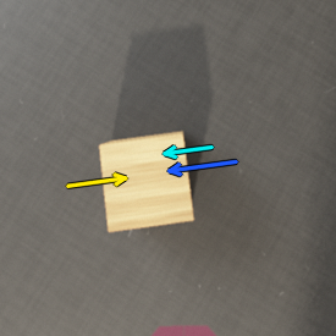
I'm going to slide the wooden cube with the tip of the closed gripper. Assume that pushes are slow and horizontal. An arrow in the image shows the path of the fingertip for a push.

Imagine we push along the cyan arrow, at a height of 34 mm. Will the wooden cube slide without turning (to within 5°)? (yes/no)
no
